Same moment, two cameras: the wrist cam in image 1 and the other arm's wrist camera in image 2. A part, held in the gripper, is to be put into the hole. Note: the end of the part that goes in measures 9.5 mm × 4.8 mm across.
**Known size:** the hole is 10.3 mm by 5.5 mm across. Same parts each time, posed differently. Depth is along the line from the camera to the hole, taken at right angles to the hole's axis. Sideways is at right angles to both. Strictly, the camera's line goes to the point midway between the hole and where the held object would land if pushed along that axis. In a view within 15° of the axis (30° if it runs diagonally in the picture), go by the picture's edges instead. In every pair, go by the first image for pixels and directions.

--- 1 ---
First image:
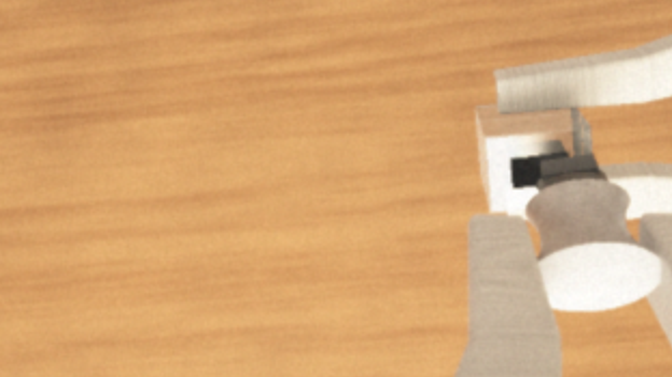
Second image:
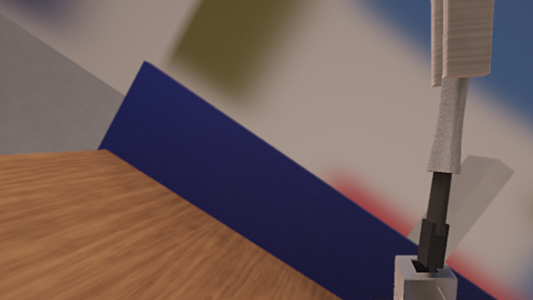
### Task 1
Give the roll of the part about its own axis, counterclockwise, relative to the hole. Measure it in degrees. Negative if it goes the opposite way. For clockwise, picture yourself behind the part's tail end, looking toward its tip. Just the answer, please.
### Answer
+5
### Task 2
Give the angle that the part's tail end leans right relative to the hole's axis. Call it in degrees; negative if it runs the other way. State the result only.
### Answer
-4

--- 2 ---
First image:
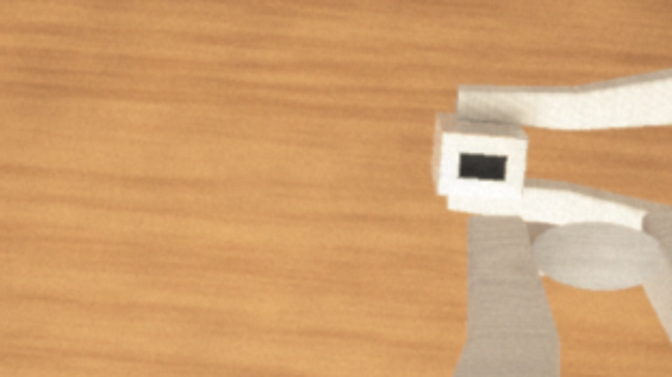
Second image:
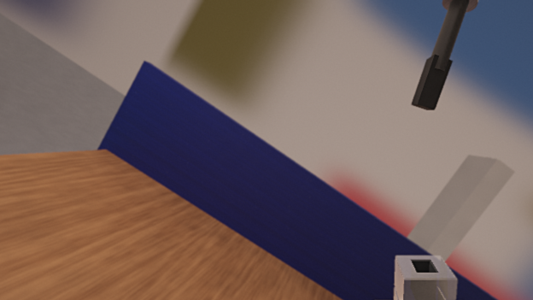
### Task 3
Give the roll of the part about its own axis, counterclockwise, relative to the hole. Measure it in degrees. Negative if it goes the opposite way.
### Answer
+1
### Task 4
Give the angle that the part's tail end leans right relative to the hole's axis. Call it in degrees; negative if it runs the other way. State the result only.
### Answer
+9
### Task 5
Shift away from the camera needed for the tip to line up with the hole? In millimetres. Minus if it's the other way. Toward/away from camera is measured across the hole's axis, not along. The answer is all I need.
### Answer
-2.5

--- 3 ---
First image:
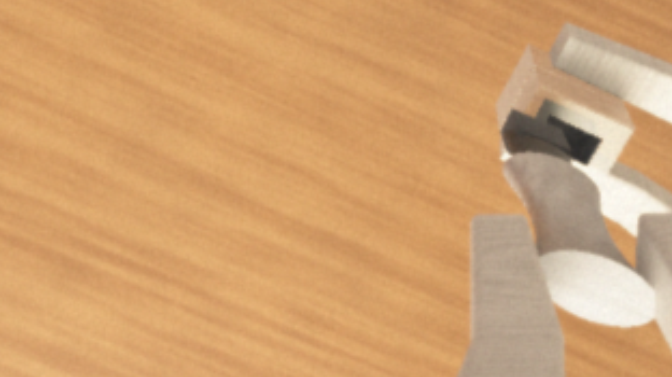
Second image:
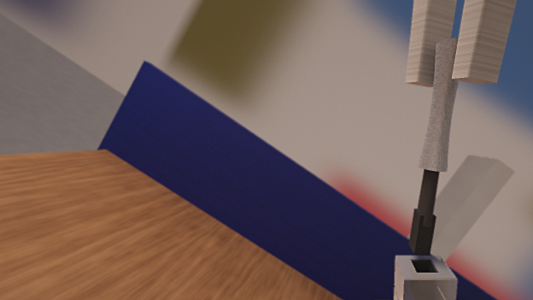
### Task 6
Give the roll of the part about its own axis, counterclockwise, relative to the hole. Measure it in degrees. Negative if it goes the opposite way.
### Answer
+1
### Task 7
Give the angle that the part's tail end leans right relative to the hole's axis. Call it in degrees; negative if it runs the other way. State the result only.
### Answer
+4
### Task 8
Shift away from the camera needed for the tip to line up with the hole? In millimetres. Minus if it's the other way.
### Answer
+5.1

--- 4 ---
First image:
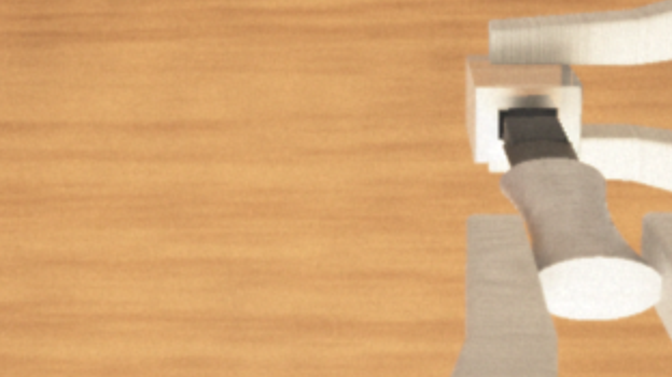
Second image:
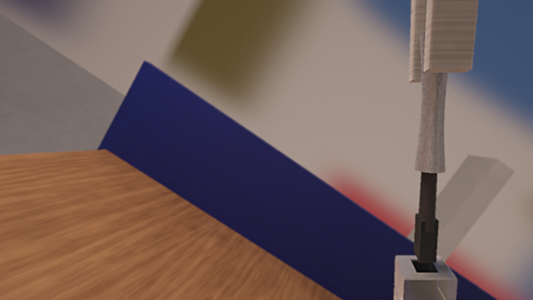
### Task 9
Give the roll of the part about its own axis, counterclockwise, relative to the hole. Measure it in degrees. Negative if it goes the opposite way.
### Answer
0
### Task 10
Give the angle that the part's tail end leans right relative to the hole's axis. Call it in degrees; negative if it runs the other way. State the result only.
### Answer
0
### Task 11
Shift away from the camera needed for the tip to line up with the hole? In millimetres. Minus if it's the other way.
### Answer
0.0
